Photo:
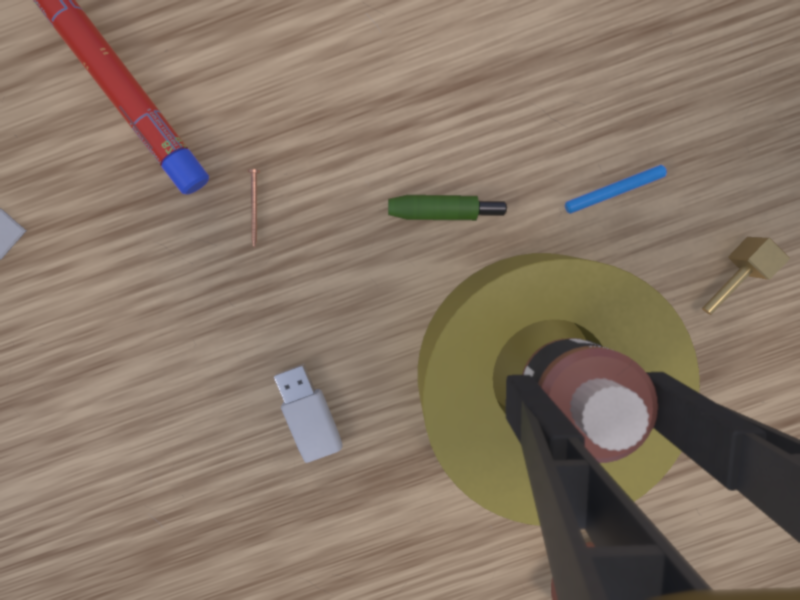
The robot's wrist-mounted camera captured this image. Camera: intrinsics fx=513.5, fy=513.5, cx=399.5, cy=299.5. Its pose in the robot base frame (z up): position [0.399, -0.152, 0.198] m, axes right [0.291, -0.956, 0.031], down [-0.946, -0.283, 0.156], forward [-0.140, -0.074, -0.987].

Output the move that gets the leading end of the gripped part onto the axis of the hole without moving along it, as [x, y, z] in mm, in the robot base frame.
[-0.3, 4.0, 0.0]
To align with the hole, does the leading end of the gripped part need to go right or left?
left
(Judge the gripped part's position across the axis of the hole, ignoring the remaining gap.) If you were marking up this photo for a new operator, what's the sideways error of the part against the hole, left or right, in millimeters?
Right, 3.9 mm
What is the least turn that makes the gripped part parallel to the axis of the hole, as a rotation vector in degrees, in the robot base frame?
[8, -6, 0]
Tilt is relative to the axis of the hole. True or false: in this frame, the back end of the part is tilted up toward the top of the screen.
True
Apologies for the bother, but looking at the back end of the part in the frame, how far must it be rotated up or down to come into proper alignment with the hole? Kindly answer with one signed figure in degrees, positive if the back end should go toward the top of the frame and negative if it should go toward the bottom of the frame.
-8.2°
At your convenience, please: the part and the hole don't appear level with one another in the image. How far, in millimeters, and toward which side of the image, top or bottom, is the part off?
Toward the bottom, 0.9 mm
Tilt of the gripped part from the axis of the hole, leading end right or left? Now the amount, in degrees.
right, 6.2 deg
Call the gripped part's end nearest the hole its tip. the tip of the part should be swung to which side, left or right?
left
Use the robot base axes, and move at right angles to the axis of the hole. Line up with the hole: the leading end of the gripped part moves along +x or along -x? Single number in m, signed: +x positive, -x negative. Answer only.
-0.0003
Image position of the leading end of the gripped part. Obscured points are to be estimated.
[567, 384]
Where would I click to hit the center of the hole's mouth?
[551, 377]
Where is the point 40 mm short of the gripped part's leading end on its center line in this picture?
[606, 411]
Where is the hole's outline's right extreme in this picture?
[609, 376]
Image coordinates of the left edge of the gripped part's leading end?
[526, 383]
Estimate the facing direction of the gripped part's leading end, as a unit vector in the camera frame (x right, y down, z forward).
[0.08, -0.01, 1.00]
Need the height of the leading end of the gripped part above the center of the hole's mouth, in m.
0.0046 m
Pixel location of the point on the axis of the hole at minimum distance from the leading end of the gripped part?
[556, 381]
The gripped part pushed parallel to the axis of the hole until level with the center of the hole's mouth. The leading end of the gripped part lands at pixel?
[562, 379]
